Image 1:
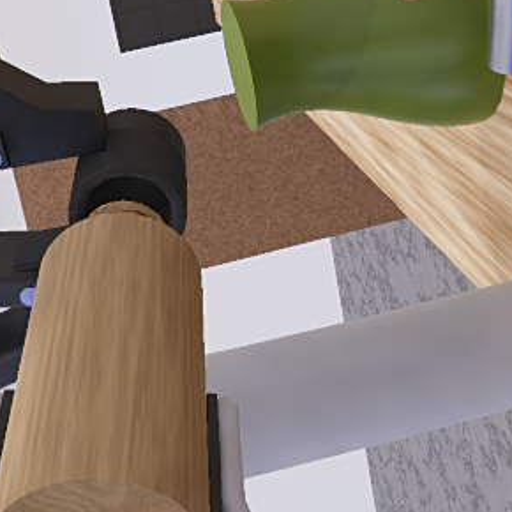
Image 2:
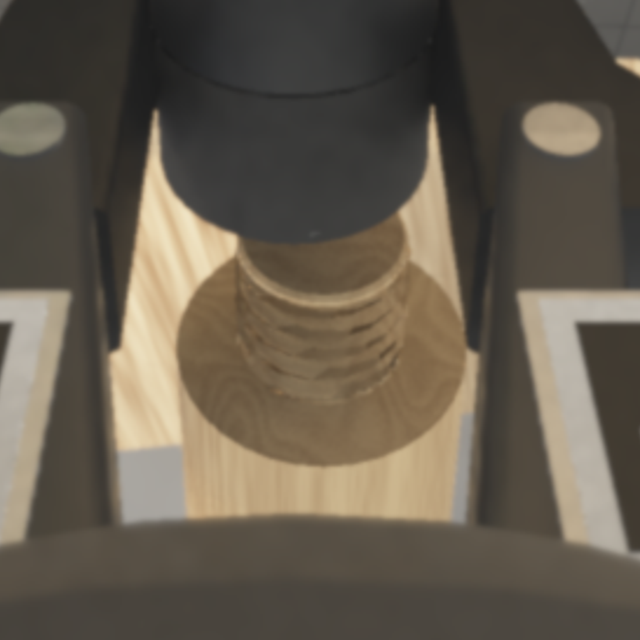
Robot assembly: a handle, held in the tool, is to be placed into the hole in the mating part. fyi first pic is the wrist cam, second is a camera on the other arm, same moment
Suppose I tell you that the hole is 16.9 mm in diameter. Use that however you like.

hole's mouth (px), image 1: x=127, y=217
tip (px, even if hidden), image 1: x=124, y=235
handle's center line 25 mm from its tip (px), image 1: x=117, y=327
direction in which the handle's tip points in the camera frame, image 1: [-0.02, -0.41, 0.91]
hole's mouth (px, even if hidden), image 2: x=294, y=150
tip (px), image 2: x=322, y=232
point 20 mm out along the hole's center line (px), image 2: x=294, y=318
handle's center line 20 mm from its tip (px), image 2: x=320, y=386
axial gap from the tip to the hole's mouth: 9.9 mm
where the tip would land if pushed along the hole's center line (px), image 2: x=324, y=145
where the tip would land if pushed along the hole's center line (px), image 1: x=127, y=205
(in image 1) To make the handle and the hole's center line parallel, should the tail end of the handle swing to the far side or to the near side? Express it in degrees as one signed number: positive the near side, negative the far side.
0
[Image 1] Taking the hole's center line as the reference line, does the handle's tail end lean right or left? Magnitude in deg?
0 degrees
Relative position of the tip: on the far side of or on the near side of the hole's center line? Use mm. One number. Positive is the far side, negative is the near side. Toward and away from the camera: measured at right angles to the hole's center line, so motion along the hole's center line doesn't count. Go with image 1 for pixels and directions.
-2.6
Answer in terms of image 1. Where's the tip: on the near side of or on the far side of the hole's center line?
near side
